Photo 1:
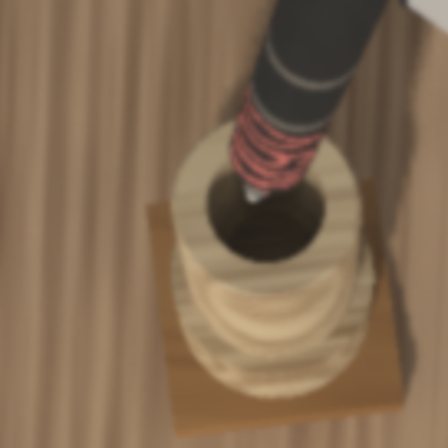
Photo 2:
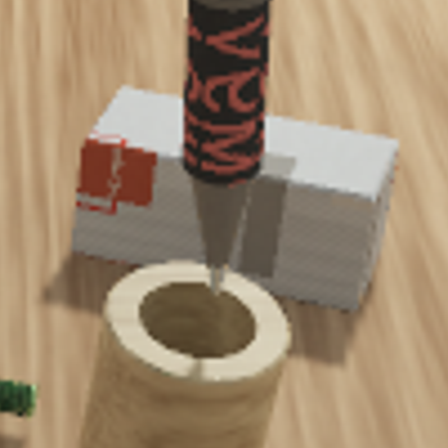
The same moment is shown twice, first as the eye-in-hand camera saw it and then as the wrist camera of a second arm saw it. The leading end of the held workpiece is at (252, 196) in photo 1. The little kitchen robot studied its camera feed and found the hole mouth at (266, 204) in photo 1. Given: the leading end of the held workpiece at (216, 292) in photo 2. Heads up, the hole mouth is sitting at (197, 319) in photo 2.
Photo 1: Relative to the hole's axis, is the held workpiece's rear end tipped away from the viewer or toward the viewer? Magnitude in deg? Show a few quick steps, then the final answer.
Leading end at (252, 196)
50 mm back along its center line: (314, 42)
If it were straight, that would be at (234, 30)
The difference has a component of 17.1 px toward the viewer
At about 11.7 px/mm, that's 17.1 / 11.7 = 1.5 mm
Its rear end leans asin(1.5 / 50) = 2° that way, so its leading end points away from the viewer
=> 2 deg toward

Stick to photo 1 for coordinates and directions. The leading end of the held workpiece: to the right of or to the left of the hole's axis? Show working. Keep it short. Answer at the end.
Leading end at (252, 196), hole at (266, 204)
Gap along the axis ≈ 3.7 mm
Pushed straight in, it lands at (253, 206)
Its miss has a component of 12.8 px to the left
Scale that way ≈ 9.42 px/mm
Offset = 12.8 / 9.42 = 1.4 mm
=> Left

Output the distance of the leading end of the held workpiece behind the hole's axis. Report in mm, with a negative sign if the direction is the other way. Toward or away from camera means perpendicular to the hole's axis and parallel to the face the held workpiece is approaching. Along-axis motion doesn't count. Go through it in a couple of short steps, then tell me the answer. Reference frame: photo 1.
Photo 1: leading end at (252, 196), hole at (266, 204)
Photo 2: leading end at (216, 292), hole at (197, 319)
Let g be the gap along the axis, d the offset away from photo 1's camera, and s the offset to the right in photo 1
s ≈ -1.4 mm
In photo 1 it looks 0.9 mm out along the axis: 0.27 g + 0.96 d + 0.01 s = 0.9
In photo 2 it looks 3.2 mm out along the axis: 0.78 g - 0.59 d - 0.2 s = 3.2
Solving: g = 3.7 mm, d = -0.1 mm
=> -0.1

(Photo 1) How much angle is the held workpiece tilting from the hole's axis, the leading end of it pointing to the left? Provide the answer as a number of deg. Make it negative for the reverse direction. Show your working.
Leading end at (252, 196)
50 mm back along its center line: (314, 42)
If it were straight, that would be at (234, 30)
The difference has a component of 78.5 px to the right
At about 12.02 px/mm, that's 78.5 / 12.02 = 6.5 mm
Its rear end leans asin(6.5 / 50) = 7° that way, so its leading end points to the left
=> 7
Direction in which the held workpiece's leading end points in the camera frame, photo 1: [-0.18, 0.07, 0.98]
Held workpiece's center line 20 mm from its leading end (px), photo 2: (223, 138)
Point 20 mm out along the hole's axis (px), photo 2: (230, 170)
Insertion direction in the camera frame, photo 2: [-0.10, 0.78, 0.62]
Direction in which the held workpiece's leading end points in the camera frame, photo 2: [0.04, 0.79, 0.61]
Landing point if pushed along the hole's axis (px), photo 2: (210, 319)

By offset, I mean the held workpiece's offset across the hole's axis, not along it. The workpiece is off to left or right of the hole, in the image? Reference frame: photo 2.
Right
